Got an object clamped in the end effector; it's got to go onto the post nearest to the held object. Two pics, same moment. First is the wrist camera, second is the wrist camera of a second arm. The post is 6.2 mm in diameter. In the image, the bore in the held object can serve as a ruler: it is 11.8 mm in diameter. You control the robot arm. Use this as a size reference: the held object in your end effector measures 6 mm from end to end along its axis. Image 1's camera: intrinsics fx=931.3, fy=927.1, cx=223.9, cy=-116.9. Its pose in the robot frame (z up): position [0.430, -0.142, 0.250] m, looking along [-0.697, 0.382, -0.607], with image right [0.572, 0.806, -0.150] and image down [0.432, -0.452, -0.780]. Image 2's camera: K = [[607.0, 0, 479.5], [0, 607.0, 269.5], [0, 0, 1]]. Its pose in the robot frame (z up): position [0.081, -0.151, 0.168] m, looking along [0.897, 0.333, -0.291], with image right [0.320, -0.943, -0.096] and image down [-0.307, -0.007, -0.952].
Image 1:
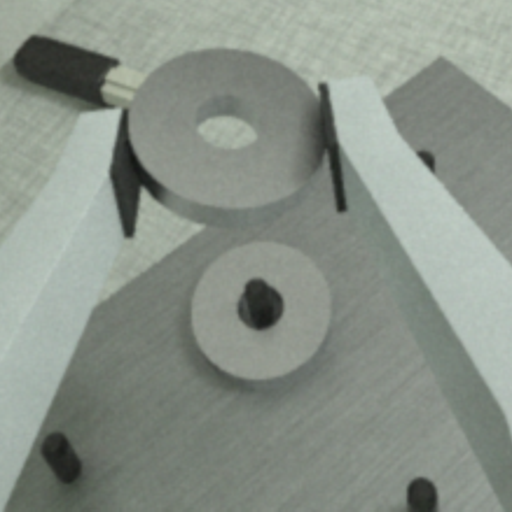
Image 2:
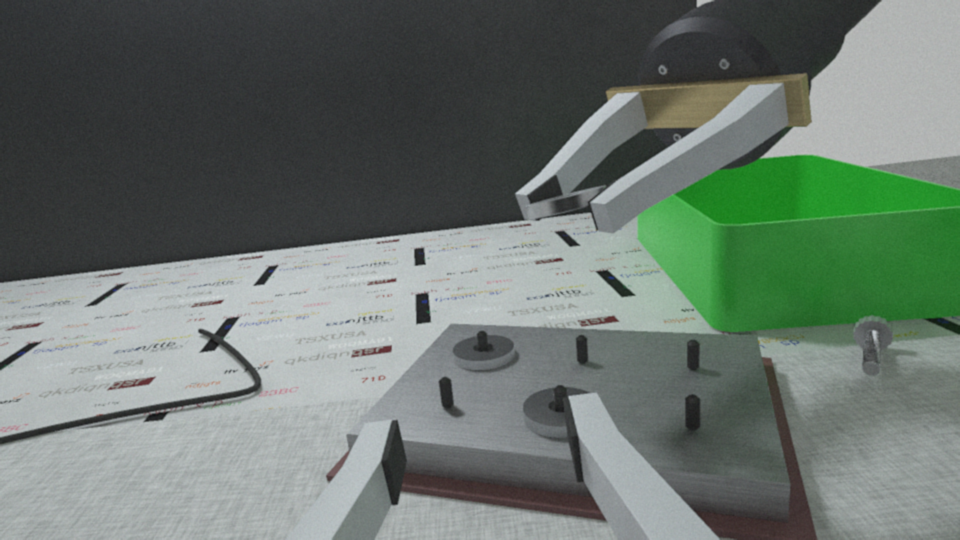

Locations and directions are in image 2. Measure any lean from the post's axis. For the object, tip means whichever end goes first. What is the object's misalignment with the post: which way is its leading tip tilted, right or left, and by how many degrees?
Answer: Right, 10 degrees

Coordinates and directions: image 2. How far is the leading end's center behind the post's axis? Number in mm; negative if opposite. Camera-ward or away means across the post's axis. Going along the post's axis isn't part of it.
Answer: 13.4

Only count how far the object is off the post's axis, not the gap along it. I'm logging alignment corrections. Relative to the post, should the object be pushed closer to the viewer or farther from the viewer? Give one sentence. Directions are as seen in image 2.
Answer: It should be pushed closer to the viewer.

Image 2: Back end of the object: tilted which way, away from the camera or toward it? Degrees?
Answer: Away from the camera, 9°

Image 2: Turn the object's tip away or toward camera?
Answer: away

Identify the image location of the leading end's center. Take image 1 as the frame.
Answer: (225, 142)

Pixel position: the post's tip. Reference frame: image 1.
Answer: (255, 286)

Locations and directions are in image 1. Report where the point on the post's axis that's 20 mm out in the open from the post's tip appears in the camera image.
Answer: (244, 241)

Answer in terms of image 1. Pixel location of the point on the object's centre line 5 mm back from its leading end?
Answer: (228, 123)

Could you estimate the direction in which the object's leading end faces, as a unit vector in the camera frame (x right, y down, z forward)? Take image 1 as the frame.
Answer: [-0.08, 0.80, 0.59]

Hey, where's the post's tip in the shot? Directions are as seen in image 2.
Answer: (560, 386)

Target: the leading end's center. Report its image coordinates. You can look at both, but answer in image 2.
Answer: (568, 208)

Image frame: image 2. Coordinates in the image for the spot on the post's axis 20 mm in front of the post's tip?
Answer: (557, 345)

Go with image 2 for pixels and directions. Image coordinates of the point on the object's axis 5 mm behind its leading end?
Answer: (565, 197)

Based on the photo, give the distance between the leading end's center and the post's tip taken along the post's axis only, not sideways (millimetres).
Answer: 77.4

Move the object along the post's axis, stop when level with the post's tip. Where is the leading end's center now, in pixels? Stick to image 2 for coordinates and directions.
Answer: (577, 372)

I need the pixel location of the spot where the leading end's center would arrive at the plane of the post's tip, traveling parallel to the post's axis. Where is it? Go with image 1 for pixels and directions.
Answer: (276, 348)
